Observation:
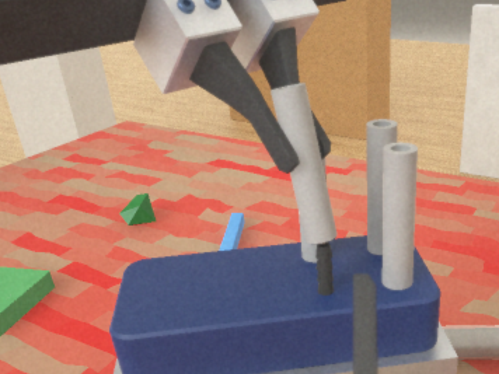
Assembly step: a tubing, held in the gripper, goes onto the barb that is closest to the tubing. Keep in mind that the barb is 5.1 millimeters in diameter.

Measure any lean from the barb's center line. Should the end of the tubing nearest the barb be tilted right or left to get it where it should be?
left
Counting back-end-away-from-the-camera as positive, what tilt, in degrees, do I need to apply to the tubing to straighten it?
-9 degrees
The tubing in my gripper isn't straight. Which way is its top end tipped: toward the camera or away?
Away from the camera.
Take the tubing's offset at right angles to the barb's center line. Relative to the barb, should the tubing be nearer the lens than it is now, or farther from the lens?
Nearer
